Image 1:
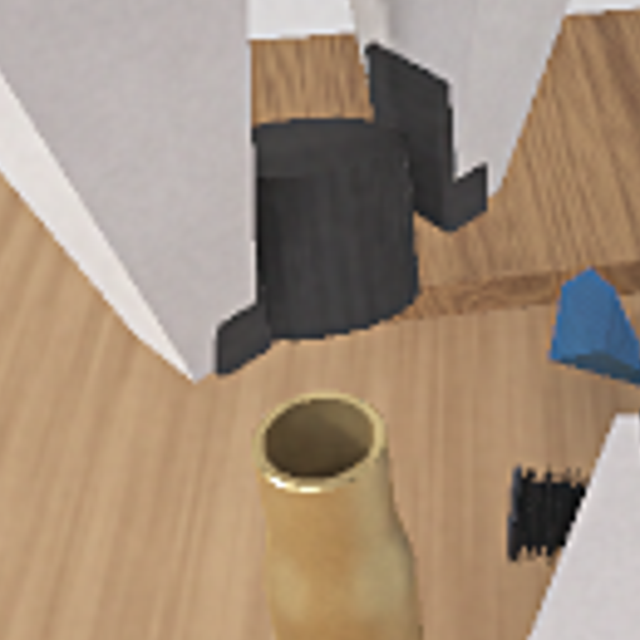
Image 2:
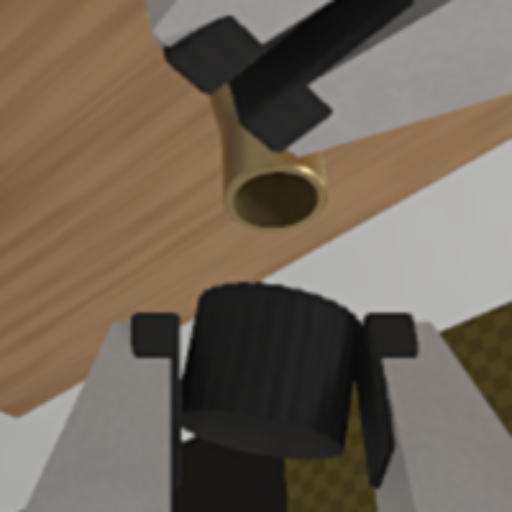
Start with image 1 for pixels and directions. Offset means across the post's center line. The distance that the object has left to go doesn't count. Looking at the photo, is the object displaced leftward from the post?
No
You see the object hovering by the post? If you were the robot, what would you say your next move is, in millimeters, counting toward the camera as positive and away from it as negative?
-0.6 mm
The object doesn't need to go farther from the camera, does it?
Yes, it does.
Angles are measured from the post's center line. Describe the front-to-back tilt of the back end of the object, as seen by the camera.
Leaning away from the camera
